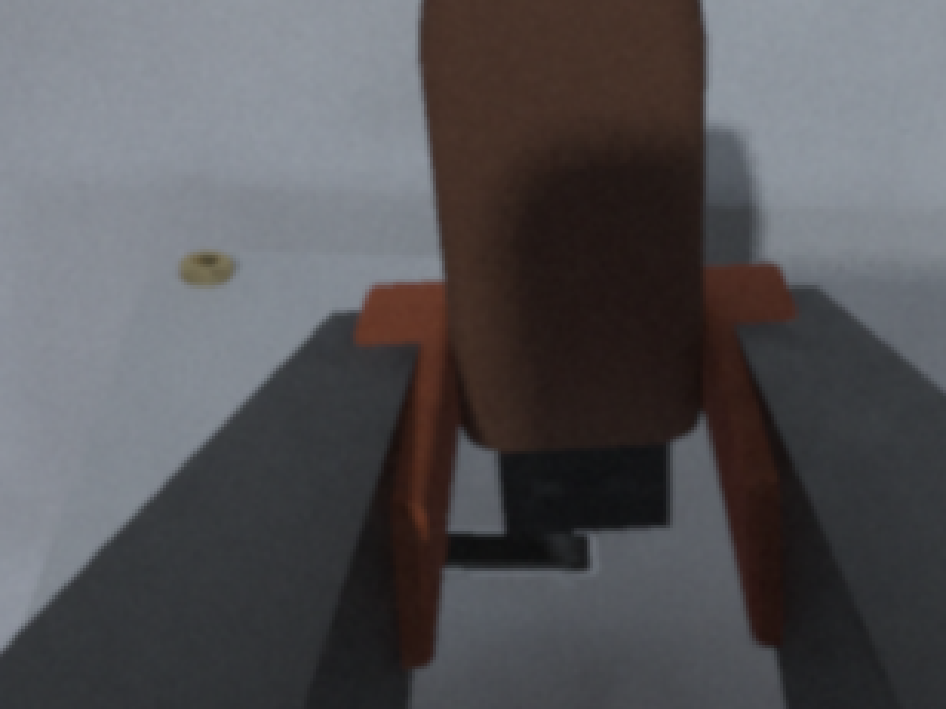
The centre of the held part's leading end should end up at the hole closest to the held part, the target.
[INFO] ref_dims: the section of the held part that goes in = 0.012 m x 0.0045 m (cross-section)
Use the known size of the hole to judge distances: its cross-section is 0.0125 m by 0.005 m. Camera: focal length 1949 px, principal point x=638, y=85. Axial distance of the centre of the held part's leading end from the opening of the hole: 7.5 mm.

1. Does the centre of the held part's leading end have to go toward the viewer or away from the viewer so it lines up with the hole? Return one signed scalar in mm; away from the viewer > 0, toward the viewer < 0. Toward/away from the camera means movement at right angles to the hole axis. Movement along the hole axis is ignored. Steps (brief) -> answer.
Tip at x=586, y=508, hole at x=507, y=551
Gap along the axis ≈ 7.5 mm
Pushed straight in, it lands at x=580, y=596
Its miss has a component of 40.4 px toward the viewer
Scale that way ≈ 7.93 px/mm
Offset = 40.4 / 7.93 = 5.1 mm
So: 5.1
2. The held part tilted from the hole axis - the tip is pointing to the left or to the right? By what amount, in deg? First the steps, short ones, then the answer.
Tip at x=586, y=508
30 mm back along its center line: x=571, y=215
If it were straight, that would be at x=613, y=123
The difference has a component of 37.7 px to the left
At about 15.56 px/mm, that's 37.7 / 15.56 = 2.4 mm
Its back end leans asin(2.4 / 30) = 5° that way, so its tip points to the right
So: 5 degrees right
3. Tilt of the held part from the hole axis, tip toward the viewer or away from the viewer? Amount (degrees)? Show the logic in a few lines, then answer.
If it were straight, the held part would be seen about 57° from end-on
It's seen about 36° from end-on
Its back end leans 57 - 36 = 21° toward the viewer, so its tip points away from the viewer
So: 21 degrees away
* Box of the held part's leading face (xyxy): [503, 478, 671, 539]
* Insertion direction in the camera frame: [-0.07, 0.93, 0.36]
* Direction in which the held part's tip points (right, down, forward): [0.01, 0.75, 0.66]
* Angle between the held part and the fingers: 61 degrees
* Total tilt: 21 degrees
